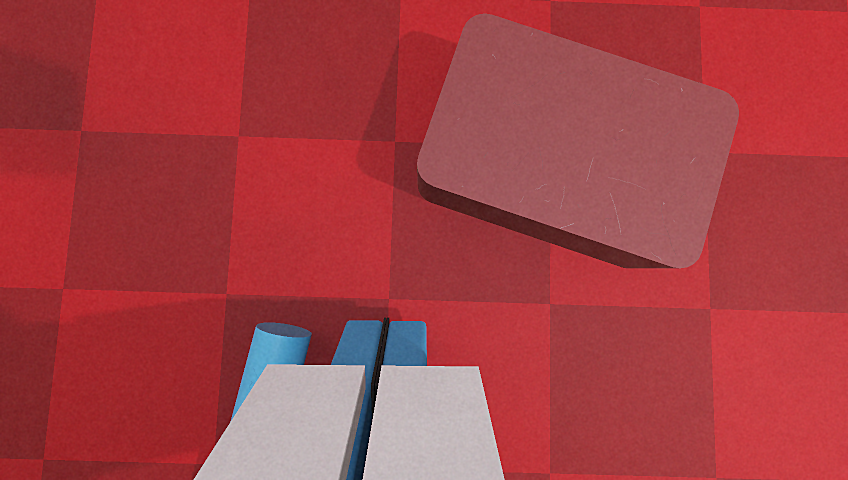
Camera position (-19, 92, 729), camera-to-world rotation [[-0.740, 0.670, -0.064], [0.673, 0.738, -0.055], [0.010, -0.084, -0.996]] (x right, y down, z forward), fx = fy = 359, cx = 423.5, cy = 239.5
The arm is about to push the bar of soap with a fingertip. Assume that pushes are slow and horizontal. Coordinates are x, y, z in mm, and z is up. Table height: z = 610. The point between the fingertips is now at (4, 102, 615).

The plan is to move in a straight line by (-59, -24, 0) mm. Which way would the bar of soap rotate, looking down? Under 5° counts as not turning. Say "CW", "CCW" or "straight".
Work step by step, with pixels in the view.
The push goes from (387, 344) to (472, 164).
In the view, it goes mostly up.
The center of mass is at (562, 151). Projected to the push's height, it's at (554, 158).
The push's line passes left of the center of mass.
Pushing up, left of the center of mass, turns it clockwise.
Answer: CW
